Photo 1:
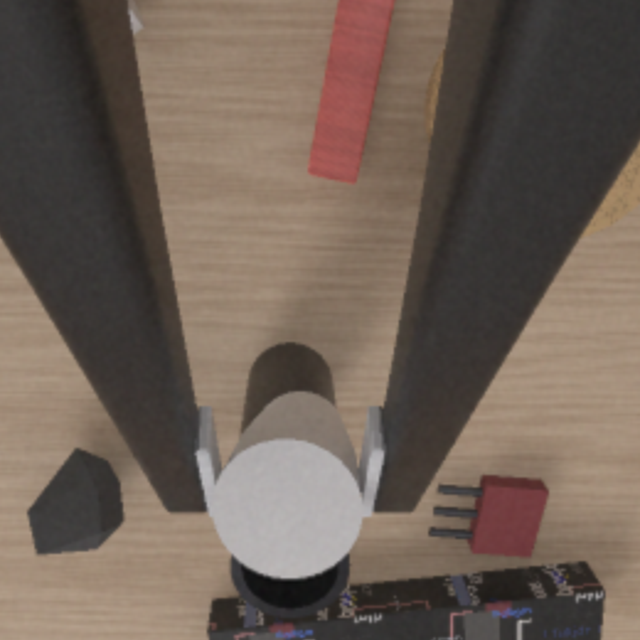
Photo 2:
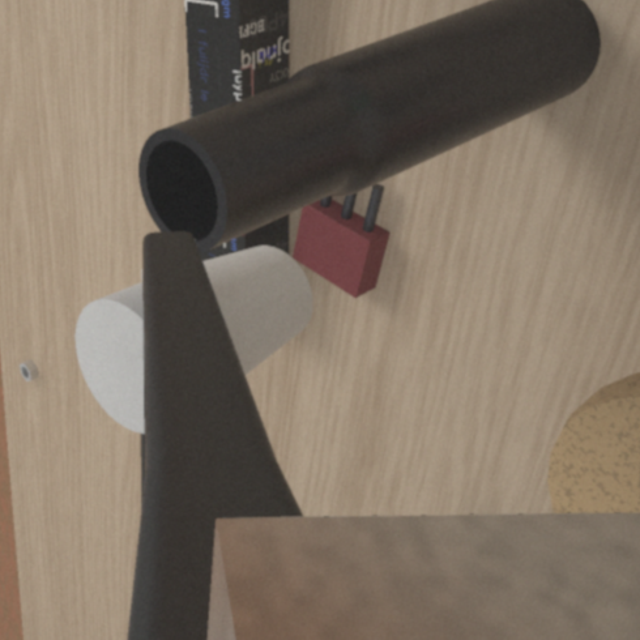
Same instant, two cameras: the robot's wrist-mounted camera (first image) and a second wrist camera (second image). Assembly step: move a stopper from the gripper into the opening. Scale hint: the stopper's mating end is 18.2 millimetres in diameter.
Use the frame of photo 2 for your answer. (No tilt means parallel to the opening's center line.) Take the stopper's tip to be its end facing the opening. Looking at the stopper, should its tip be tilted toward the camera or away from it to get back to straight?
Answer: toward
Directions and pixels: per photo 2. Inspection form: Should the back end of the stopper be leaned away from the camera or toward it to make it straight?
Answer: The back end should be leaned 5° away from the camera.
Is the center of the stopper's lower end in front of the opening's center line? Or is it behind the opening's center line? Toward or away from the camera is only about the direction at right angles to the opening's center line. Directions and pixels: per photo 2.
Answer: in front
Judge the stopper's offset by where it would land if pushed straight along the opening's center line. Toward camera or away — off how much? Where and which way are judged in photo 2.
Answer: 22.1 mm toward the camera.
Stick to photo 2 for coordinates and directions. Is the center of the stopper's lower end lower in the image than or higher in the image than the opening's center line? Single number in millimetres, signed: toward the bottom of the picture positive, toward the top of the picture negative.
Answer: 21.0
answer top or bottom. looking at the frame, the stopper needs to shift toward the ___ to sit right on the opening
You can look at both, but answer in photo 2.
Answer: top
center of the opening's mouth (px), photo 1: [290, 568]
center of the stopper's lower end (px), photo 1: [300, 435]
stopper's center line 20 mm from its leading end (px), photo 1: [292, 479]
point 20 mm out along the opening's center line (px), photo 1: [290, 629]
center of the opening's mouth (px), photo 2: [180, 191]
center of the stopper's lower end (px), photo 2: [273, 291]
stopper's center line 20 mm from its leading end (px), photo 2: [181, 337]
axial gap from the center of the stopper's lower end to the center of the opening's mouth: 8.8 mm
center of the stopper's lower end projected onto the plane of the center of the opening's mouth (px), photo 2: [313, 271]
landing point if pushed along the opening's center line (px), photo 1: [300, 416]
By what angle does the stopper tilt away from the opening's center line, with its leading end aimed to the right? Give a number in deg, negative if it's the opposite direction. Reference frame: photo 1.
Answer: 4
